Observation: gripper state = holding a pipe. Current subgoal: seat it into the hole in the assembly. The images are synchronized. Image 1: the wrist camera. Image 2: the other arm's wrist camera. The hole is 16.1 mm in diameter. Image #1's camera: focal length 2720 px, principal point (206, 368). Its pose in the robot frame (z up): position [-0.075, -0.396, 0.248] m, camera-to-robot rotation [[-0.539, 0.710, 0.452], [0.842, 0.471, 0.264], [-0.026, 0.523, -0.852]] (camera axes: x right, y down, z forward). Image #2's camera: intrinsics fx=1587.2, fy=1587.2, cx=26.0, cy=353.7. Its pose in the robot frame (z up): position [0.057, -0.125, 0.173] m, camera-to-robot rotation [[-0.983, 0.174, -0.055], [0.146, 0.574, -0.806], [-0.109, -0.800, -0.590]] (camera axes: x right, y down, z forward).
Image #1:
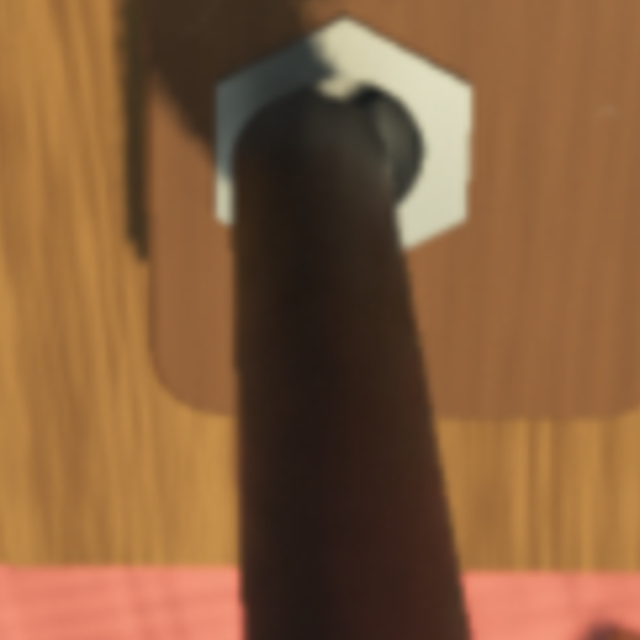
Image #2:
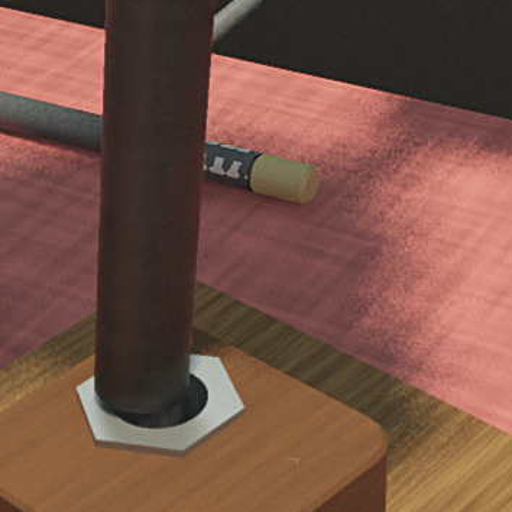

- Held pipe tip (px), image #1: (309, 167)
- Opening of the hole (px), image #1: (341, 153)
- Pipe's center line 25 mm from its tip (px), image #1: (318, 265)
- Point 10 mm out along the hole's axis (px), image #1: (343, 202)
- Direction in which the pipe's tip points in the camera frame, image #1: [0.00, -0.41, 0.91]
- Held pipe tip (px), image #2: (140, 386)
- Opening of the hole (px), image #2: (158, 397)
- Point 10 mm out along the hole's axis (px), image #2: (155, 347)
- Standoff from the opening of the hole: 1.1 mm
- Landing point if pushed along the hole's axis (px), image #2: (141, 391)
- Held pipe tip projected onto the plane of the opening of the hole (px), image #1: (308, 161)
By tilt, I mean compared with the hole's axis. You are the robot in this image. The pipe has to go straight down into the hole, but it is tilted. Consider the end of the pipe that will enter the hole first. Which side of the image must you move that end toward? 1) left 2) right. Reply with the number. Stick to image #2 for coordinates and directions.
2
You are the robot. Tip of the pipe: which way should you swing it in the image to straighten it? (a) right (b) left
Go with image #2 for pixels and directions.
a
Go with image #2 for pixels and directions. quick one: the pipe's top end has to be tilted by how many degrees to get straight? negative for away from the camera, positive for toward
+4°
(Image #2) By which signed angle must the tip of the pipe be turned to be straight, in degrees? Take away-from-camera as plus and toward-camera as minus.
+4°
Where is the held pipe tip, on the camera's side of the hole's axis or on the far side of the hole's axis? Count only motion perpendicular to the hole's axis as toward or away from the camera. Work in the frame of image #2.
Far side
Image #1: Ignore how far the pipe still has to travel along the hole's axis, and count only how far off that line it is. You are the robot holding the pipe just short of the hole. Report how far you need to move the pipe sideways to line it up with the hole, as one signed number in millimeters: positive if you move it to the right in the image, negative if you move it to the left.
+3.2 mm
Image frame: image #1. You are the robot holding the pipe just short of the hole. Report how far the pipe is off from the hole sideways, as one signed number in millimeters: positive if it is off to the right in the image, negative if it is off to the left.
-3.2 mm
